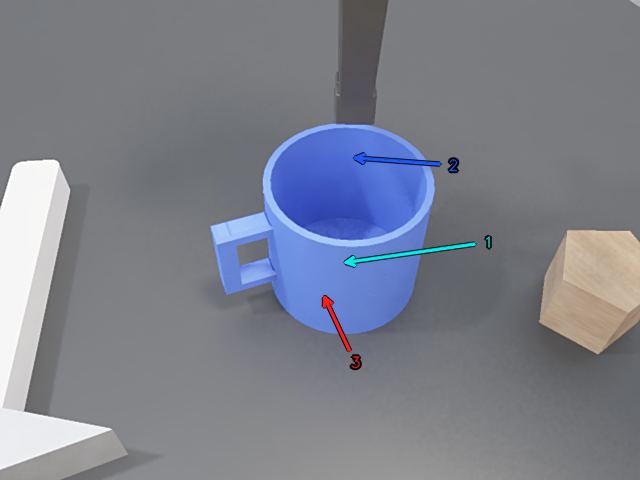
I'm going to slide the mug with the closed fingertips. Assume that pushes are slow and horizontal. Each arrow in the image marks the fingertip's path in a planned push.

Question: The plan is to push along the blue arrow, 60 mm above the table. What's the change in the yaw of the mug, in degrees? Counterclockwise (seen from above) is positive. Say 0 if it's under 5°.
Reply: 29

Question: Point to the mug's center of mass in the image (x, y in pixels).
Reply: [335, 240]
